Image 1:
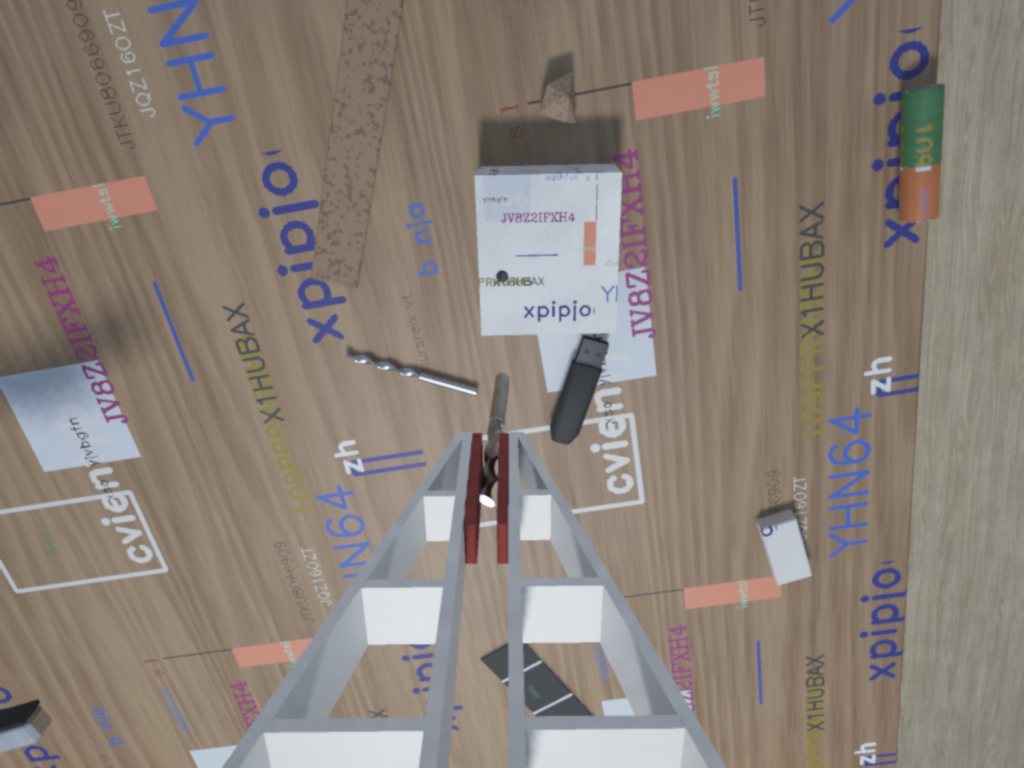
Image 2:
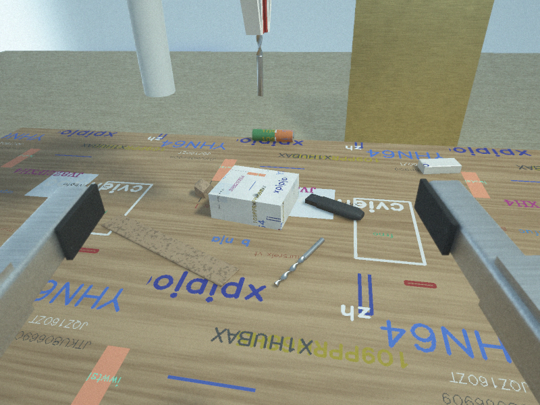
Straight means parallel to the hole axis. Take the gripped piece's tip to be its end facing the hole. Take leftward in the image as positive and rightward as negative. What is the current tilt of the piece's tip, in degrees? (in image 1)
-2°

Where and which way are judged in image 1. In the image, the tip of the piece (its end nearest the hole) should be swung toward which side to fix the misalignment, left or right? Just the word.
left

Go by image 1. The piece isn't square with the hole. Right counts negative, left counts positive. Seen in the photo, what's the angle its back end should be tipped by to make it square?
-2°

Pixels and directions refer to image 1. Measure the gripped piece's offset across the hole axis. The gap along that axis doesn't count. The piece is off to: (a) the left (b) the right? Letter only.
b

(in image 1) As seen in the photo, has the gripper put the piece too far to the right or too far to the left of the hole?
It has put it too far to the right.

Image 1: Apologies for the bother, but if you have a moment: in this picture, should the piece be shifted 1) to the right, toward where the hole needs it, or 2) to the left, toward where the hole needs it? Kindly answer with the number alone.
2

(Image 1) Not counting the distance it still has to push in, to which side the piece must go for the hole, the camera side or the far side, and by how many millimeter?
To the camera side, 7.4 mm.

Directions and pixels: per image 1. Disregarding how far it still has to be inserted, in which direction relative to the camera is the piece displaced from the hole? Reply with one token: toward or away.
away

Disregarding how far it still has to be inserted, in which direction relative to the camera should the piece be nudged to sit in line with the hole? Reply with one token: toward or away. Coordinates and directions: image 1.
toward

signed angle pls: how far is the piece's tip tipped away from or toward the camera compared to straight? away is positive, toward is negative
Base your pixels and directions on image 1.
-2°

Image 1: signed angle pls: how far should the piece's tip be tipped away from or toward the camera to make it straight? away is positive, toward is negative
+2°
